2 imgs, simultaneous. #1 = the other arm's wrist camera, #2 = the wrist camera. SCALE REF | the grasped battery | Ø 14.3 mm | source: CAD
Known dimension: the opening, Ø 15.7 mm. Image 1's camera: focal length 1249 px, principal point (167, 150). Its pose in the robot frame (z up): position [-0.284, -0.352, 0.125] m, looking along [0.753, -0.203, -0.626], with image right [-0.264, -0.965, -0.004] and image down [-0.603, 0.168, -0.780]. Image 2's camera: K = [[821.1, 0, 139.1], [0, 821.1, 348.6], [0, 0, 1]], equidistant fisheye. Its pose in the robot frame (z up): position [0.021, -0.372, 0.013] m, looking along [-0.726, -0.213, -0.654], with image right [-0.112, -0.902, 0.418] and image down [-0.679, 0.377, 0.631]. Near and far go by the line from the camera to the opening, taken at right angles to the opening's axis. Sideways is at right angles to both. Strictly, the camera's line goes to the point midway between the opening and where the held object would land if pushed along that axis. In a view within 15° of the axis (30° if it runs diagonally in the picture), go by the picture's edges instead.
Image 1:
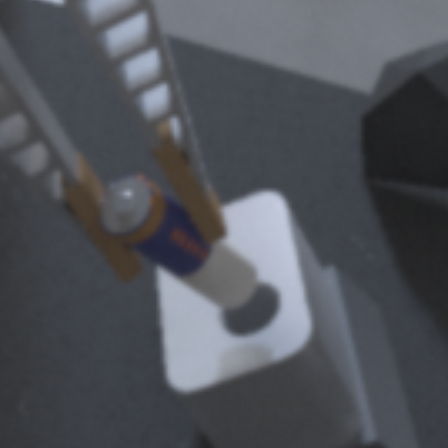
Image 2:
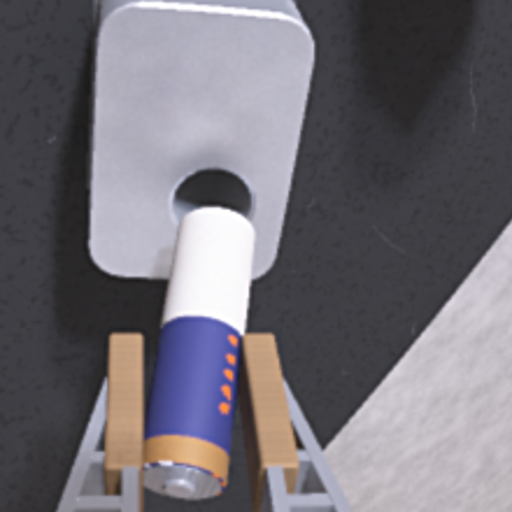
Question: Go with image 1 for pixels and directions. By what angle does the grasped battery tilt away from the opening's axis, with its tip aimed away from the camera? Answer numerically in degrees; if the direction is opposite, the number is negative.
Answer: 15
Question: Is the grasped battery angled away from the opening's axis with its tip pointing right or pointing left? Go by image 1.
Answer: Right
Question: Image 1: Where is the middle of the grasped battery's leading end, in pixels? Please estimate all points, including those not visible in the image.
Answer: (232, 281)
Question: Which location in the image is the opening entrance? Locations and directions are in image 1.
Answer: (249, 309)
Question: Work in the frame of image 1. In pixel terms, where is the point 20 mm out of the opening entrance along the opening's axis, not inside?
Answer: (217, 257)
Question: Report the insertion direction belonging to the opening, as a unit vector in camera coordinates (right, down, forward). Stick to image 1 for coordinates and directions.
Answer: [0.42, 0.69, 0.59]
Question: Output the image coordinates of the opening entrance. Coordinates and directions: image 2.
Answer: (212, 205)
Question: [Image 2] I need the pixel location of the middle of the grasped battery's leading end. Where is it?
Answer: (216, 231)
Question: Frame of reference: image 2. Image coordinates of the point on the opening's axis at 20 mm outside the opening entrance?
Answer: (220, 265)
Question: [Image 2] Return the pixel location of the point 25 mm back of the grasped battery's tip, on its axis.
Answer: (200, 346)
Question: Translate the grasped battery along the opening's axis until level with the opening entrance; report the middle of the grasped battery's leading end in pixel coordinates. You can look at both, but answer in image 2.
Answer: (212, 202)
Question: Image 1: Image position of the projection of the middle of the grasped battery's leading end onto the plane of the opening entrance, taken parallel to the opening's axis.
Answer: (248, 307)
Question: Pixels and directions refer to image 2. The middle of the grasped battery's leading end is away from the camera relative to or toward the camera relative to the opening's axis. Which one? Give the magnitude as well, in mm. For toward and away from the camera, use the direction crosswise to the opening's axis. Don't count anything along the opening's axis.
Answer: 0.6 mm toward
